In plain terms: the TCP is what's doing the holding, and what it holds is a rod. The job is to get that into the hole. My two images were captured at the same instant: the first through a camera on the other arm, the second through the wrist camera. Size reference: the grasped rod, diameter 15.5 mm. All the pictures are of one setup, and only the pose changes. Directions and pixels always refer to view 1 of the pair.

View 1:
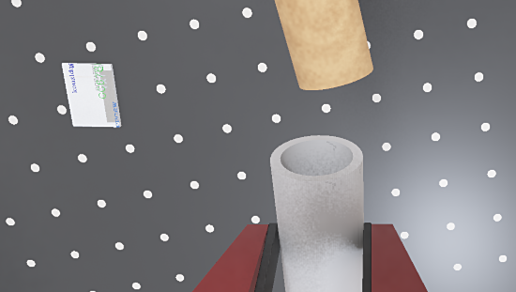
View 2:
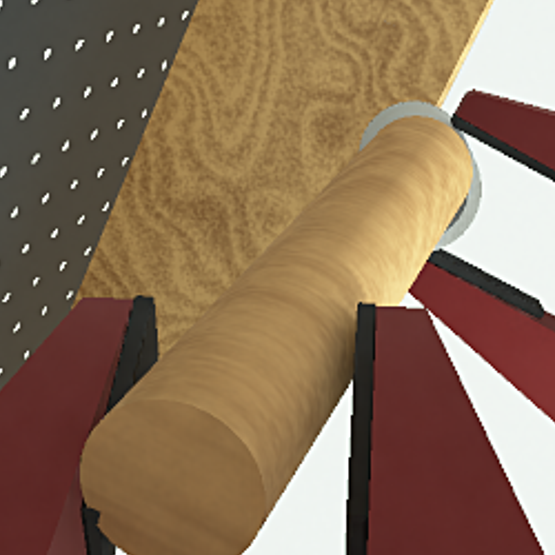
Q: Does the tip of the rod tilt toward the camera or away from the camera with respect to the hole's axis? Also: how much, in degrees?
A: toward, 9 deg

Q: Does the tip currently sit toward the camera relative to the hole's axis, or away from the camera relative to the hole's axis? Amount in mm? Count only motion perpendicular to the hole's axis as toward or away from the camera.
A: away, 2 mm

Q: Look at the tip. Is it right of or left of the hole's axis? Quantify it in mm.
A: right, 5 mm
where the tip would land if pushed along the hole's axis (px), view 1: [339, 150]

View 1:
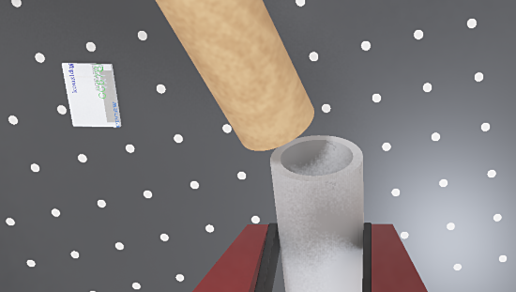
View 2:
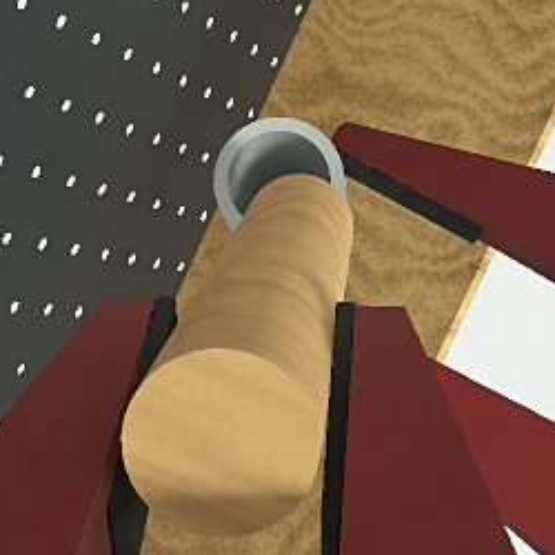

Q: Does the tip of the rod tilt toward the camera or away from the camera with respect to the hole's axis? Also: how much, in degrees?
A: away, 7 deg

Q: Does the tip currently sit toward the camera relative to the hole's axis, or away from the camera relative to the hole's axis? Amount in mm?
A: toward, 7 mm

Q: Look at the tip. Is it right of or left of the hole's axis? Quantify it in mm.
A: left, 7 mm
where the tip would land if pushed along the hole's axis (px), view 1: [282, 175]

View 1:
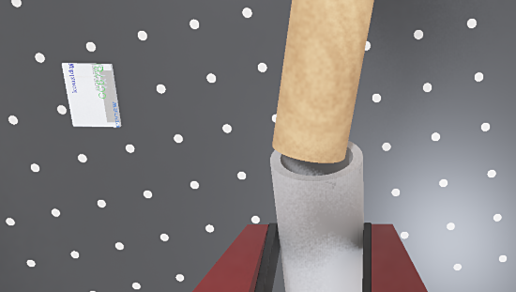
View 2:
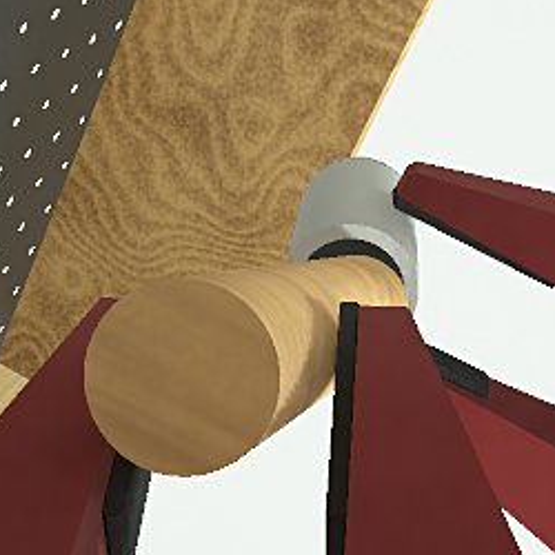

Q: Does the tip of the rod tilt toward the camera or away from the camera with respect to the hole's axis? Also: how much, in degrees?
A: toward, 12 deg

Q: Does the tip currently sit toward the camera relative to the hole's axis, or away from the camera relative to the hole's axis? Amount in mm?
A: toward, 1 mm

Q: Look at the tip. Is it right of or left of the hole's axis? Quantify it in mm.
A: left, 2 mm
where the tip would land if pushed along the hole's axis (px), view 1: [309, 160]

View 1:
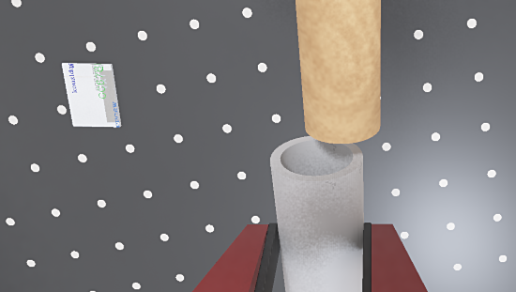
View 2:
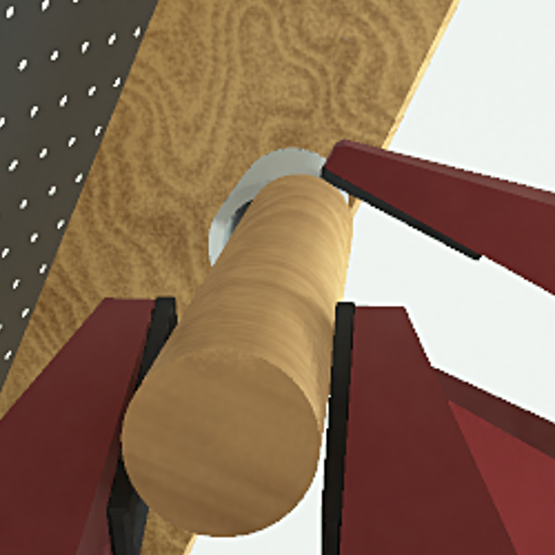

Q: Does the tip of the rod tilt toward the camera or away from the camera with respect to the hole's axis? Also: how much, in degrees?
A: 0 deg

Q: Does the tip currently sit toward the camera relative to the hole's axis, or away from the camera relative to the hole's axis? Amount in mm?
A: toward, 2 mm

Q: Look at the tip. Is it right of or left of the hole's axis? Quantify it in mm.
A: right, 6 mm
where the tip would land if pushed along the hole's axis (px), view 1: [344, 160]
